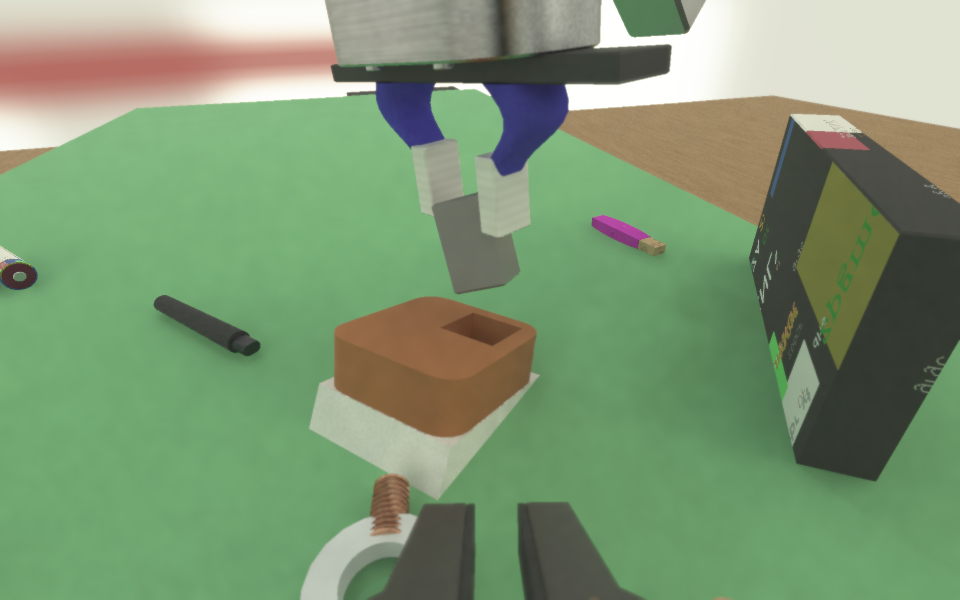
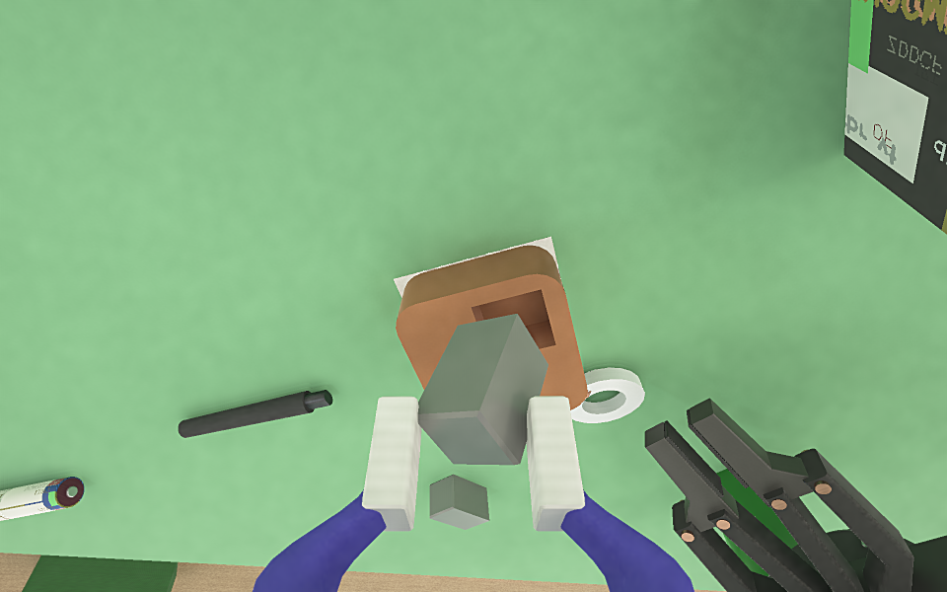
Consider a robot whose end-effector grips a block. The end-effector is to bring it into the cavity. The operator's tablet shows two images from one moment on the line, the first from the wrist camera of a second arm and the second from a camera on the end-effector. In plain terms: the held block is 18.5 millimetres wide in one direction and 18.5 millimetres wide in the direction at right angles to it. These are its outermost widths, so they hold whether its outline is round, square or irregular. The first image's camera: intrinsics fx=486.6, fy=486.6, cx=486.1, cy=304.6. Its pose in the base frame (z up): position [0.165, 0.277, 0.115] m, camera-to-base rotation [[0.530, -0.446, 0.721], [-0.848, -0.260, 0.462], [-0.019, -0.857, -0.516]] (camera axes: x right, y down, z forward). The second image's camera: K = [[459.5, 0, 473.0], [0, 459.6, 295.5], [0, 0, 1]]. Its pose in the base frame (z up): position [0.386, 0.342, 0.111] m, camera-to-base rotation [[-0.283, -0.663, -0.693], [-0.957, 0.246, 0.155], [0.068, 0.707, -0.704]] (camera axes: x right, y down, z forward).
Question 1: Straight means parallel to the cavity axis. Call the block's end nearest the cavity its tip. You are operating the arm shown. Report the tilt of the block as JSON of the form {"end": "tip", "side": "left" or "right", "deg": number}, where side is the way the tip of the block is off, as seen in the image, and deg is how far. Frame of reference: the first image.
{"end": "tip", "side": "right", "deg": 20}
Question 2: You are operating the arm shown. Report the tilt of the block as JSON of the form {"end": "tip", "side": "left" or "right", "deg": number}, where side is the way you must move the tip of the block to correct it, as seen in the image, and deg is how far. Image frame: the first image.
{"end": "tip", "side": "left", "deg": 20}
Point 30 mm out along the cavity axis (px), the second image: (523, 399)
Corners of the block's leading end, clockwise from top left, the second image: (463, 324), (516, 314), (545, 360), (492, 367)
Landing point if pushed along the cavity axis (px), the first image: (484, 321)
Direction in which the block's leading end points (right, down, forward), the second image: [0.33, -0.64, 0.70]
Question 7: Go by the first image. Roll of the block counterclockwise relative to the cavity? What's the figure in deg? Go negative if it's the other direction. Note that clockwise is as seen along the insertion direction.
12
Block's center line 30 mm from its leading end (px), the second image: (465, 438)
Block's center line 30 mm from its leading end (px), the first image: (467, 198)
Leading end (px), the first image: (489, 284)
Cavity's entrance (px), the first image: (482, 328)
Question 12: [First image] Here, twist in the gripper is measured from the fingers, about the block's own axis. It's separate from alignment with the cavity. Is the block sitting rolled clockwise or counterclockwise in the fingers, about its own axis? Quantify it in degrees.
Counterclockwise, 31°
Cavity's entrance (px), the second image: (514, 326)
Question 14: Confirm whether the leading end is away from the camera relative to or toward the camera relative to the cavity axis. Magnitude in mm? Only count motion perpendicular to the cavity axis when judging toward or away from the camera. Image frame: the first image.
Away, 6.4 mm
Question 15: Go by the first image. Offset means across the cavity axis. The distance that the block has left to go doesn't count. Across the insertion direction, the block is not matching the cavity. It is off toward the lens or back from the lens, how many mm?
Back from the lens, 6.4 mm.
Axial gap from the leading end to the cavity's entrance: 13.9 mm
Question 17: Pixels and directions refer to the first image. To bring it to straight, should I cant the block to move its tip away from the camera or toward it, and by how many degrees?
Tip away from the camera, 7°
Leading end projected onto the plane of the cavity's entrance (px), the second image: (501, 313)
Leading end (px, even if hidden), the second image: (503, 342)
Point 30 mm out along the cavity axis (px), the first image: (491, 242)
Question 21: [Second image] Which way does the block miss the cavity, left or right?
left
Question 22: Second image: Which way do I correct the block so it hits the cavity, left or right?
right
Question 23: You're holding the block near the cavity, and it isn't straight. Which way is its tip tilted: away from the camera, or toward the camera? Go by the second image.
toward
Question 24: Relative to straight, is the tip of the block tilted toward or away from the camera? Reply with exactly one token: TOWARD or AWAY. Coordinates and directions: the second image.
TOWARD
